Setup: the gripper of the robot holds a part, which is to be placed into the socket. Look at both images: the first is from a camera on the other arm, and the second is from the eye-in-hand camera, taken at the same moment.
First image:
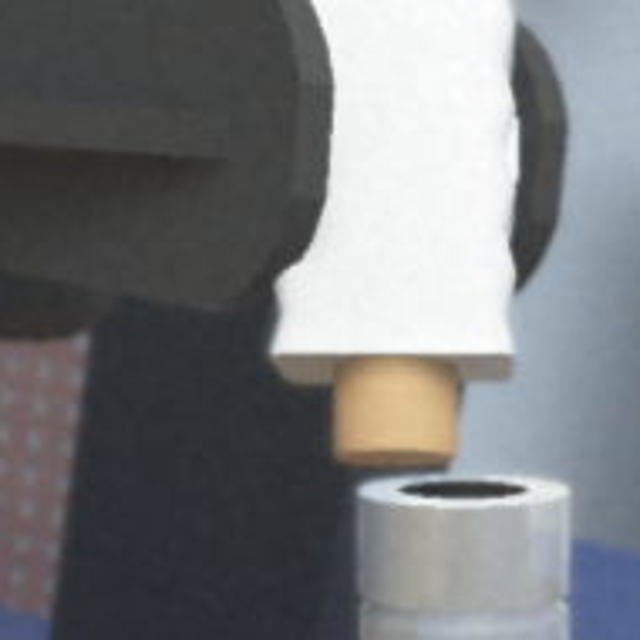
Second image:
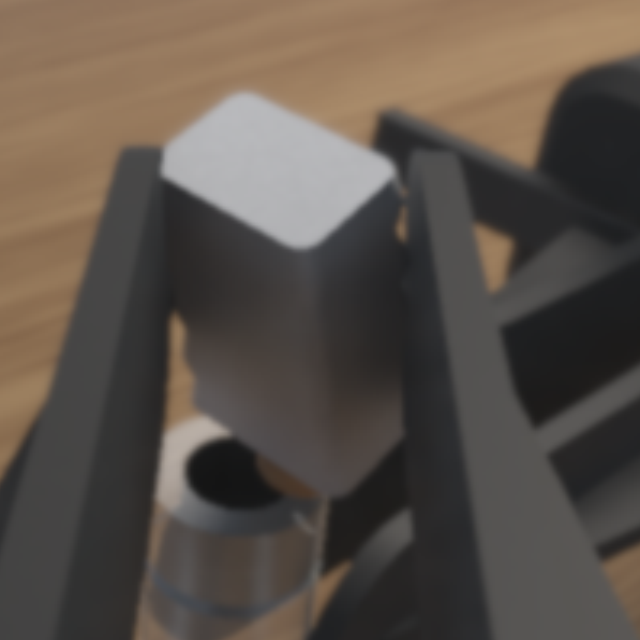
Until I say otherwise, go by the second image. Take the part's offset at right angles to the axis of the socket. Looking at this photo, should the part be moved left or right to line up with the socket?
It should be moved left.

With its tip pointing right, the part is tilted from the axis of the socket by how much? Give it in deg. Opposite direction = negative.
9

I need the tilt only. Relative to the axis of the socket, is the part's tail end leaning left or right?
Left

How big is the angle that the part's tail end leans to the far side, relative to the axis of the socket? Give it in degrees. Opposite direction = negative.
-12

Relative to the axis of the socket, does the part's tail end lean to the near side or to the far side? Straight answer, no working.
Near side

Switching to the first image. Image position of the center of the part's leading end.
(395, 458)

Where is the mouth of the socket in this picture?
(463, 489)

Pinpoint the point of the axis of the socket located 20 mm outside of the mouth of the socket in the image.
(463, 194)

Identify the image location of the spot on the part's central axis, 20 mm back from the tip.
(396, 166)

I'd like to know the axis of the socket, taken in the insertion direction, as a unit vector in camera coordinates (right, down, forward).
[0.00, 0.98, 0.22]

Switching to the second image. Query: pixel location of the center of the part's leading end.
(309, 455)

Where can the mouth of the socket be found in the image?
(239, 471)

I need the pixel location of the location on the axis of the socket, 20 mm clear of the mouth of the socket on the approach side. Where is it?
(257, 264)

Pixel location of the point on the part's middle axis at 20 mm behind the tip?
(286, 279)

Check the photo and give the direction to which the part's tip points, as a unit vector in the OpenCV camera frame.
[0.09, 0.78, 0.62]

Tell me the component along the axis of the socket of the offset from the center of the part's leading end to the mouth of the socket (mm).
2.6

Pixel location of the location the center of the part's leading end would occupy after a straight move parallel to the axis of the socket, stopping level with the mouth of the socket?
(307, 480)

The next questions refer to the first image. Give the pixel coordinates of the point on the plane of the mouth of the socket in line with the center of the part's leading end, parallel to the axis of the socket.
(396, 496)

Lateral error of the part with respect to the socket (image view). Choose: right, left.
Left

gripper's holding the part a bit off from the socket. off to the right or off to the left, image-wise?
to the left
